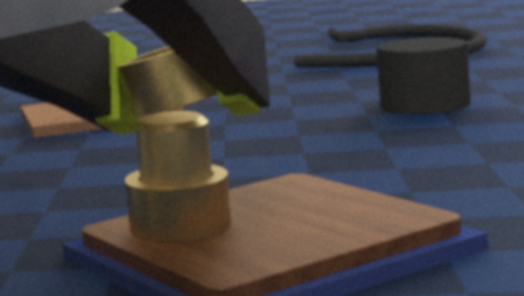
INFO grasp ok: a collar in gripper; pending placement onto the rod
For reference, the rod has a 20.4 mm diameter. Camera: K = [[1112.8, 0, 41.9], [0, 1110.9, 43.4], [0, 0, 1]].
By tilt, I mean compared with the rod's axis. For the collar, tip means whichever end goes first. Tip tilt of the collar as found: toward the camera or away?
As found, the tip is tilted 5° toward the camera.

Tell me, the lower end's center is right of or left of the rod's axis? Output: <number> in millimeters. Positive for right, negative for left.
+3.5

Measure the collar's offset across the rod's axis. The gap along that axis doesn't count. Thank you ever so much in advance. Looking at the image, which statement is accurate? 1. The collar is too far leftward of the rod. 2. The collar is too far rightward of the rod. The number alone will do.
2

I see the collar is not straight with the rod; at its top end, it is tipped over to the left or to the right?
It is tipped to the left.

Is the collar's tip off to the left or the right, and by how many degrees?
The right, 13°

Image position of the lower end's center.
(181, 101)

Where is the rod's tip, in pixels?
(170, 117)

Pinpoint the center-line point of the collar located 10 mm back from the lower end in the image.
(171, 67)

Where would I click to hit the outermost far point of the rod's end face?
(170, 111)

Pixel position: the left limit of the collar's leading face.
(132, 116)

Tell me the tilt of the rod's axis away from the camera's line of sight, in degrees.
78

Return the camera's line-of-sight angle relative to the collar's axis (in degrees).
84

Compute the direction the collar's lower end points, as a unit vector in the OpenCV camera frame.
[0.31, 0.95, 0.02]

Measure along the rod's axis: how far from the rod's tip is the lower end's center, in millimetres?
4.3 mm

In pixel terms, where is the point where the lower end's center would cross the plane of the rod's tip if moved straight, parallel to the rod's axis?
(183, 115)

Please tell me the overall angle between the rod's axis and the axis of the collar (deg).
13
